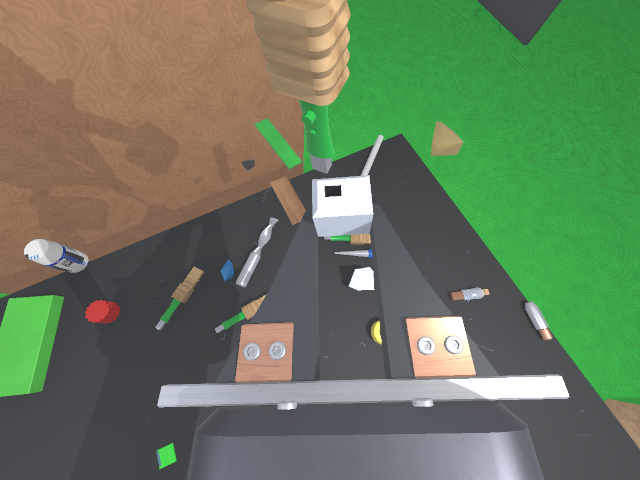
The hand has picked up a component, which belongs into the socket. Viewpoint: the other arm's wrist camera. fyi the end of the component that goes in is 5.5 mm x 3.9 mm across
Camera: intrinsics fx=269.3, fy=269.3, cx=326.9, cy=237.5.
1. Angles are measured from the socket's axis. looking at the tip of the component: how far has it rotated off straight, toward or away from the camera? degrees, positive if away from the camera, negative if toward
+2°
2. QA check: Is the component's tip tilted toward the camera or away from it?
The tip is tilted 2° away from the camera.
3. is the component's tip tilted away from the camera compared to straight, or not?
yes
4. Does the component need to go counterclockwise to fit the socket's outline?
Yes
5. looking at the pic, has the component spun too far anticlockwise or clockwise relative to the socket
clockwise
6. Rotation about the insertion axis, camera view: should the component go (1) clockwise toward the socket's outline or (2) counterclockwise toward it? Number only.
2
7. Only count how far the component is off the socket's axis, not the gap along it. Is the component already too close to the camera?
No
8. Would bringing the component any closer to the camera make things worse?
No
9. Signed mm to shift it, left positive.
-3 mm
